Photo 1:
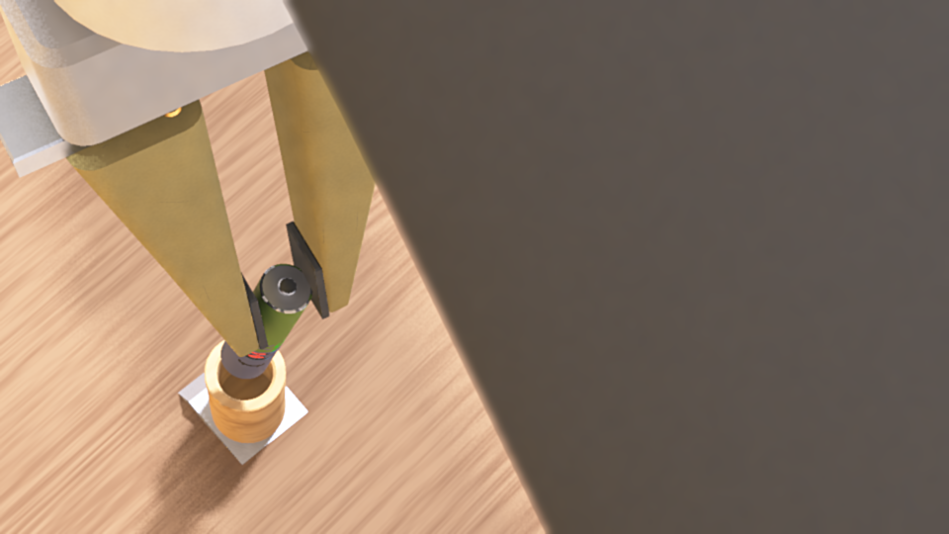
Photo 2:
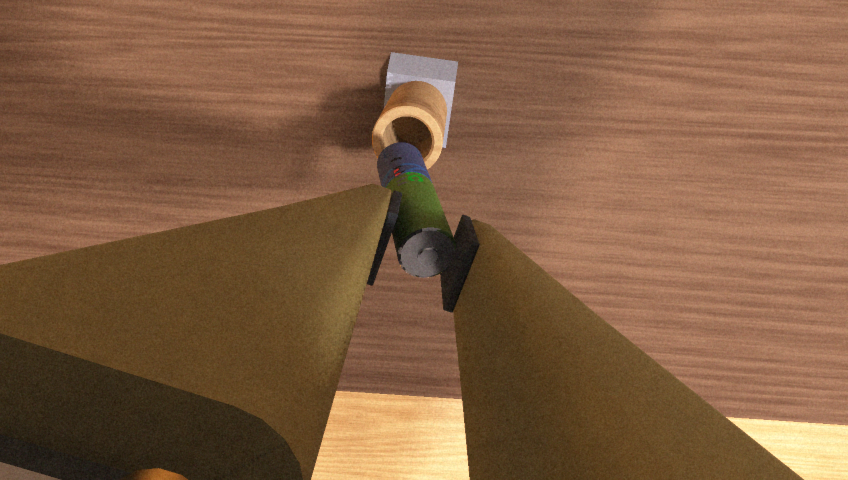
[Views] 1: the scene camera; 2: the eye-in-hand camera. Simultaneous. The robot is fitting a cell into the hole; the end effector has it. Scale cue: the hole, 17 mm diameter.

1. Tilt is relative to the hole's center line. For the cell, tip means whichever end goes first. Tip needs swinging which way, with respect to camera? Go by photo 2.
Away from the camera.

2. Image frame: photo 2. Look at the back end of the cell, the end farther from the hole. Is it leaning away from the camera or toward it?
Away

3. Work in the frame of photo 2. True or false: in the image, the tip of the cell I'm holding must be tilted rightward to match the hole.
True

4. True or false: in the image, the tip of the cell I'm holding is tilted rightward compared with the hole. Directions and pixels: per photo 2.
False

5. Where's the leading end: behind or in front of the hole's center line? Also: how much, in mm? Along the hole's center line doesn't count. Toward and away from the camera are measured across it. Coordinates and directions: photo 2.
Behind, 0.8 mm

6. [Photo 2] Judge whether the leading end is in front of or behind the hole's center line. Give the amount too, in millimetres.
Behind, 0.8 mm
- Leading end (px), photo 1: (244, 356)
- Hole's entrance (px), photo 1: (245, 372)
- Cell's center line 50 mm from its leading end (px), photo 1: (286, 287)
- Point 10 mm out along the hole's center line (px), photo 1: (244, 363)
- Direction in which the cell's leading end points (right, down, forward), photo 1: [-0.34, 0.41, 0.85]
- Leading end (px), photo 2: (399, 163)
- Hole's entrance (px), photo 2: (406, 141)
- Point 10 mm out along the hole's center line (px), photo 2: (403, 150)
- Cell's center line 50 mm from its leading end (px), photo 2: (427, 254)
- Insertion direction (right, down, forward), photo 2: [0.07, -0.45, 0.89]
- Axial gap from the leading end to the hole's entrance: 20.1 mm
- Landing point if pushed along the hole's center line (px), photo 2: (406, 143)
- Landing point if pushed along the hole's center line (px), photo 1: (246, 374)
